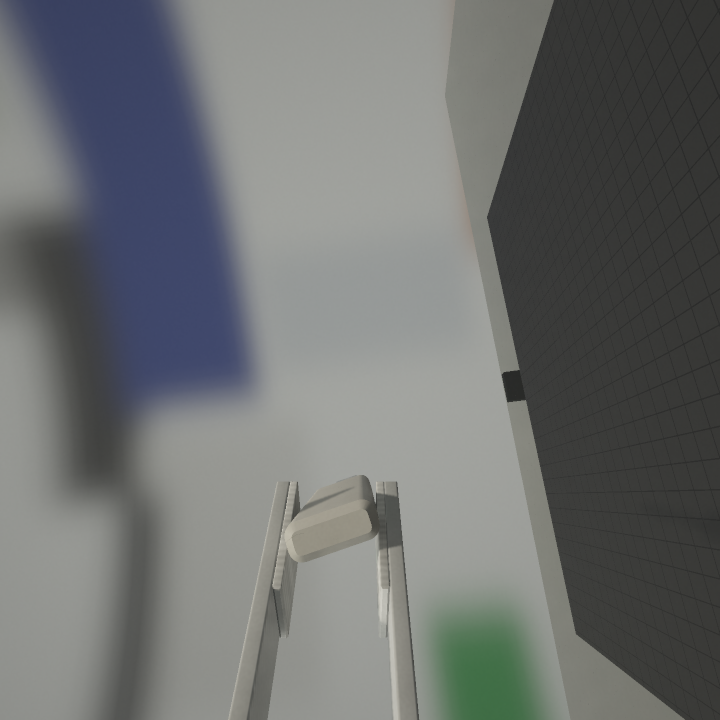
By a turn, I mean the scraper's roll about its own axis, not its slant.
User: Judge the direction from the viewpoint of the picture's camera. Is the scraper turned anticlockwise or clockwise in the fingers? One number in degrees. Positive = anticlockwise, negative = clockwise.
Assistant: 18
